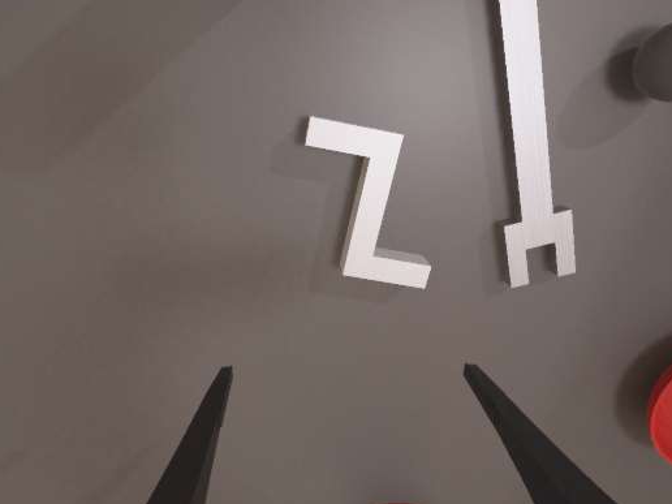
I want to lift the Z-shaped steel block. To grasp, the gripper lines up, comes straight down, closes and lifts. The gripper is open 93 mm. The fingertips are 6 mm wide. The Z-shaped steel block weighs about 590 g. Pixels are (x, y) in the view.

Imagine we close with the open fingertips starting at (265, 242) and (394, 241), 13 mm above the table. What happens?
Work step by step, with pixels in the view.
Way in: clear.
The fingers overlap it by 9 mm from their tips.
Width at the pads: 21 mm
Once gripped, the pads press on it about 20° from head-on.
Weight: about 590 g
Center of mass: (368, 204), 27 mm horizontally from the middle of where it's gripped
That's more twist than the pads can resist.
Answer: It swings in the fingers, since they grip too far from its center of mass.
